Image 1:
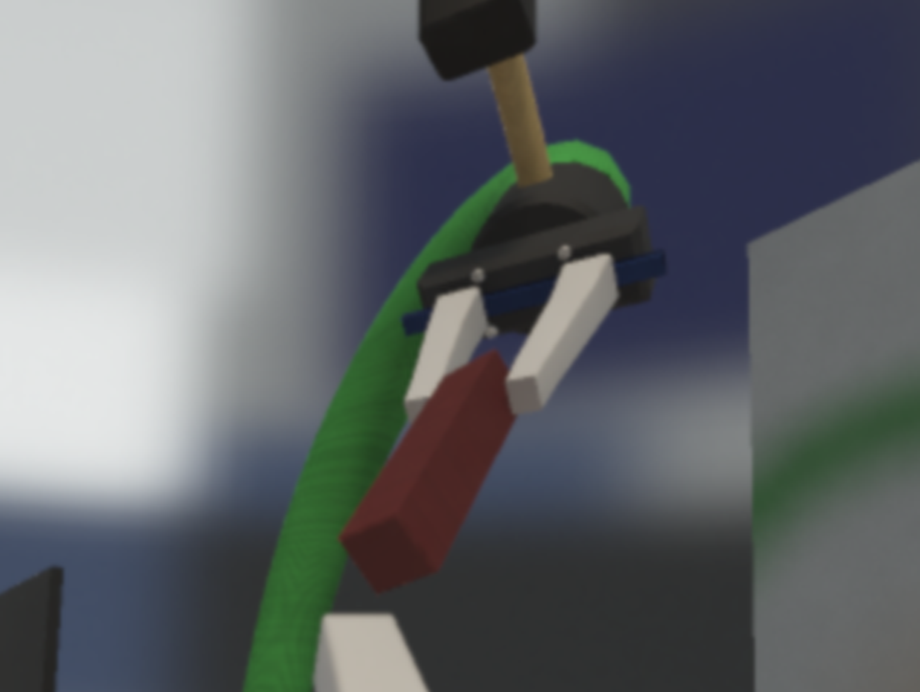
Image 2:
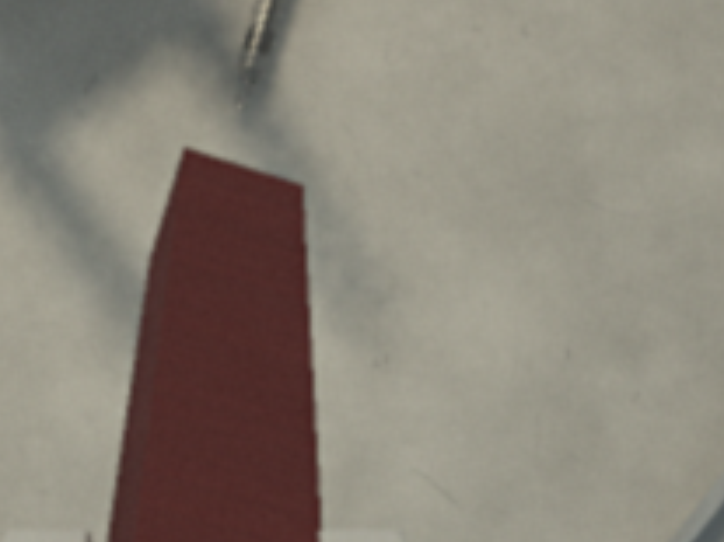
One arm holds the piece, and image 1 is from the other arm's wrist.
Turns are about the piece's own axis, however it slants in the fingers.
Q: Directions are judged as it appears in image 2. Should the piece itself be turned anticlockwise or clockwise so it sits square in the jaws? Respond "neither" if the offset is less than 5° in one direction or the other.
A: anticlockwise
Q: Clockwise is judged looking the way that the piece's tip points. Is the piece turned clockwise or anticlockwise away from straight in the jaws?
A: clockwise
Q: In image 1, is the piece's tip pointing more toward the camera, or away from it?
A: toward
